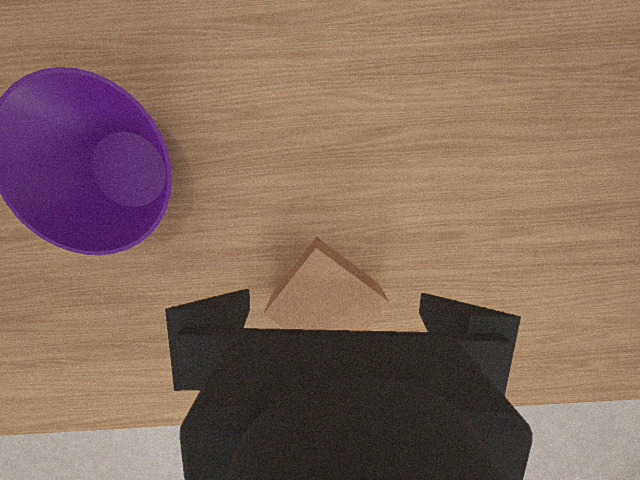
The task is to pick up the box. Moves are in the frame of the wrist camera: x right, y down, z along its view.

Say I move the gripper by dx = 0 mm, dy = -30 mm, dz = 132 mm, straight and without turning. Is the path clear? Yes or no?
Yes

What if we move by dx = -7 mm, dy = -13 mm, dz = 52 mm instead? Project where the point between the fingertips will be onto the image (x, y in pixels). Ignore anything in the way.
[321, 267]

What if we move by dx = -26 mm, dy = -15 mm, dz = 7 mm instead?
[289, 271]

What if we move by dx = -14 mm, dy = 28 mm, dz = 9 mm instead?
[310, 345]

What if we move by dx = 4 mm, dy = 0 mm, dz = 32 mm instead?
[337, 290]

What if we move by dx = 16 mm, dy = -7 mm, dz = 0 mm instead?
[364, 287]

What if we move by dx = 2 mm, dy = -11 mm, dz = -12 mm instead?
[339, 285]

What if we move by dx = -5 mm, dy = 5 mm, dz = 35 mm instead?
[325, 296]

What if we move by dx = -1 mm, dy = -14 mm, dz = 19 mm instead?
[330, 270]
